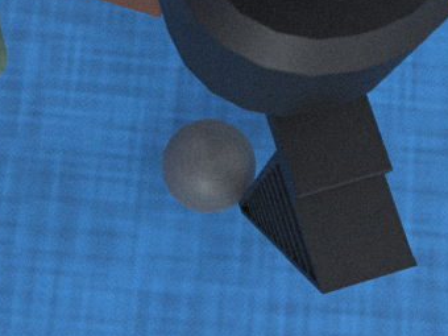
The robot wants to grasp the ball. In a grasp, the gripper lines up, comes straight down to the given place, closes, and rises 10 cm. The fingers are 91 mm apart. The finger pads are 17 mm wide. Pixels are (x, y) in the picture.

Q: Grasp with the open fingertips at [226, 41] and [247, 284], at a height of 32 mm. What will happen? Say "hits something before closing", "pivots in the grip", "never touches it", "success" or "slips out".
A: slips out
